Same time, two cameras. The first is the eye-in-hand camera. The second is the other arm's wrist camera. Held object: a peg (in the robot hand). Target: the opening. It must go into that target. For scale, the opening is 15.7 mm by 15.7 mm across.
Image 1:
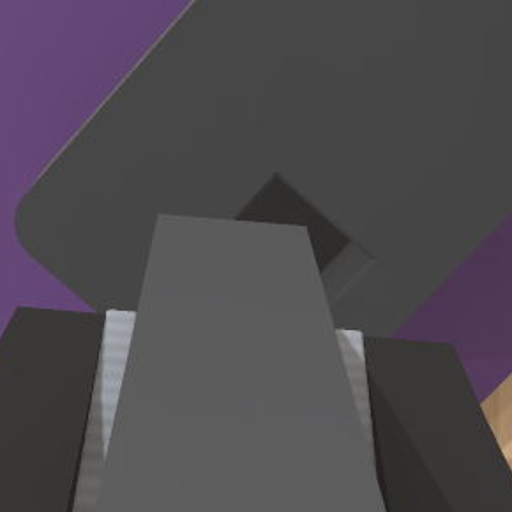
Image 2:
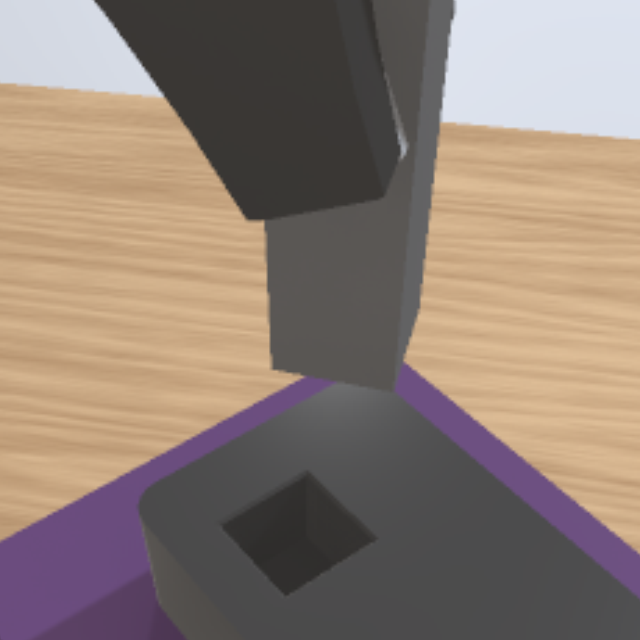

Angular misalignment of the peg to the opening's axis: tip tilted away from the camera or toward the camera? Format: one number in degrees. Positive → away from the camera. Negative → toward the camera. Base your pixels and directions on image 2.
+0.7
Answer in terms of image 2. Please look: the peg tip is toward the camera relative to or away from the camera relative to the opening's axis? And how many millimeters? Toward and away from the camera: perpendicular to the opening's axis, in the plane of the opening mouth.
Away, 6 mm
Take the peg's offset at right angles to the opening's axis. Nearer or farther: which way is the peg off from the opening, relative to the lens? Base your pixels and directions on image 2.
Farther
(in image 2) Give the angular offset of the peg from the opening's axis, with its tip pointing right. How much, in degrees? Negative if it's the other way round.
0.0
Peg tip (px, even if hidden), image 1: (225, 289)
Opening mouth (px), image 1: (281, 264)
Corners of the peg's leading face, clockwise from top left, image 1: (162, 217), (300, 229), (287, 360), (152, 348)
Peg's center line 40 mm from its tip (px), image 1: (227, 446)
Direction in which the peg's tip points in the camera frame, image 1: [0.03, -0.20, 0.98]
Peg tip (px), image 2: (346, 342)
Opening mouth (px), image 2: (296, 531)
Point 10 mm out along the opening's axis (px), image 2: (295, 485)
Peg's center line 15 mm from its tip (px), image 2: (350, 237)
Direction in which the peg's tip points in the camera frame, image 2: [0.02, 0.59, 0.81]
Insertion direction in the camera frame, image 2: [0.02, 0.60, 0.80]
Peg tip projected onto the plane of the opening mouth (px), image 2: (340, 500)
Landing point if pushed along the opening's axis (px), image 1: (227, 221)
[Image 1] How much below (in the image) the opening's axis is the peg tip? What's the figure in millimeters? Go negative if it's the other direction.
-5
